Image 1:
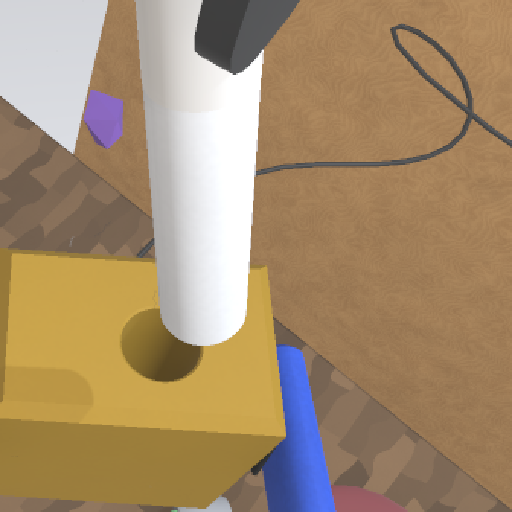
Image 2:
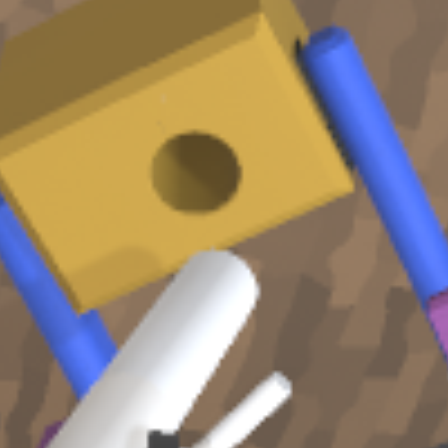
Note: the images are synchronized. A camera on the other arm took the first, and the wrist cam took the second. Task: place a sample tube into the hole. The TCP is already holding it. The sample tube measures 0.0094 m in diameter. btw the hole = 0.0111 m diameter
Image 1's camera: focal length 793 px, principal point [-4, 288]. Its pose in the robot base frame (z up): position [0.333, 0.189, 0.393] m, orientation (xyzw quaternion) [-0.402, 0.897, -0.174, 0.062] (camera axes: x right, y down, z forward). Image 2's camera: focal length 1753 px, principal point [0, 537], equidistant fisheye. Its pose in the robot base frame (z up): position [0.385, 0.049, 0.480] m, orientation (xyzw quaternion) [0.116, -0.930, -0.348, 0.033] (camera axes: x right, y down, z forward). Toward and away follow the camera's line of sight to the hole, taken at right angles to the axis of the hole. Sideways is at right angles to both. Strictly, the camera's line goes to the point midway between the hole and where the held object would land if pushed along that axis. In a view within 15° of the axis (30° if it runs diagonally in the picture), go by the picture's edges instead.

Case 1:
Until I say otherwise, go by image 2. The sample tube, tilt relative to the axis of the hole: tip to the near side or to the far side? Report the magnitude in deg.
Far side, 3 degrees
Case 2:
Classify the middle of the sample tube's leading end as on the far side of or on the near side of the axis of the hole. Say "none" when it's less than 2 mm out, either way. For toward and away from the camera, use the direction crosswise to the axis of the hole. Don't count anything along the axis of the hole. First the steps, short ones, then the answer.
Image 2: tip at [220, 283], hole at [194, 174]
Image 1: tip at [202, 315], hole at [161, 343]
Let g be the gap along the axis, d the offset away from image 2's camera, and s the offset to the right in image 2
s ≈ 2.7 mm
In image 2 it looks 12.7 mm out along the axis: 0.4 g + 0.92 d - 0.01 s = 12.7
In image 1 it looks 4.9 mm out along the axis: 0.46 g - 0.89 d = 4.9
Solving: g = 20.3 mm, d = 5.0 mm
Answer: Far side
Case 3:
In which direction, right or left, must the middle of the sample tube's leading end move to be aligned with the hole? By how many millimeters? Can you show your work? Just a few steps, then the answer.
Tip at [220, 283], hole at [194, 174]
Gap along the axis ≈ 20.5 mm
Pushed straight in, it lands at [217, 210]
Its miss has a component of 21.9 px right
Scale that way ≈ 7.98 px/mm
Offset = 21.9 / 7.98 = 2.7 mm
Answer: Left, 2.7 mm
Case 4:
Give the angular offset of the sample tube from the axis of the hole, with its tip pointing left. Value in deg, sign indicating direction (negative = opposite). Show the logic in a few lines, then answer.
Tip at [220, 283]
30 mm back along its center line: [140, 400]
If it were straight, that would be at [224, 418]
The difference has a component of 84.4 px left
At about 9.87 px/mm, that's 84.4 / 9.87 = 8.6 mm
Its tail end leans asin(8.6 / 30) = 17° that way, so its tip points right
Answer: -17
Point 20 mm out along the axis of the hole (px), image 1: [196, 273]
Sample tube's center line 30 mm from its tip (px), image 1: [200, 106]
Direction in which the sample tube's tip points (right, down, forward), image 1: [0.20, 0.61, 0.76]
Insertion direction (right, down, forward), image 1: [-0.02, 0.47, 0.88]
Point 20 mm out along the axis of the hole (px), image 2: [195, 243]
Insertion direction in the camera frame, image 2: [0.09, -0.58, 0.81]
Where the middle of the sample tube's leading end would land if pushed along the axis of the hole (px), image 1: [164, 381]
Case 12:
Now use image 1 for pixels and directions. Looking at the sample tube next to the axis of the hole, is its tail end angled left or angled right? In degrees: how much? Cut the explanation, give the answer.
Left, 17 degrees
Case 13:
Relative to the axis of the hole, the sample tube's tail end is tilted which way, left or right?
Left
